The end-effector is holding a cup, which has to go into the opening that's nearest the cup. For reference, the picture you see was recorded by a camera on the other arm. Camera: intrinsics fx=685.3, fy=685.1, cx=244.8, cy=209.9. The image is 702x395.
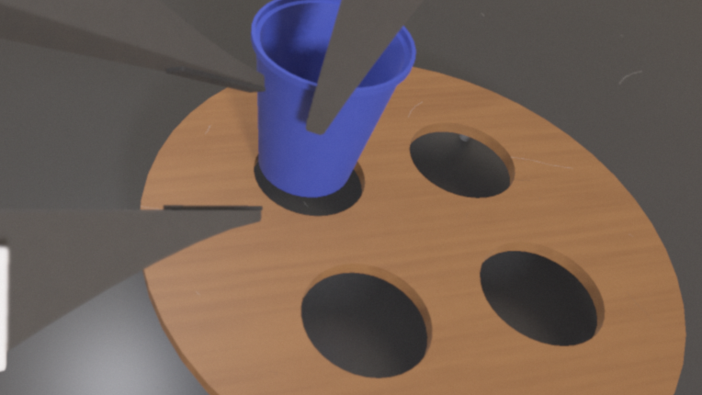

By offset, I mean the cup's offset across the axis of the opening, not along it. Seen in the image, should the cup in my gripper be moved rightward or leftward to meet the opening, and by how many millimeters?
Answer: Rightward, 2.5 mm
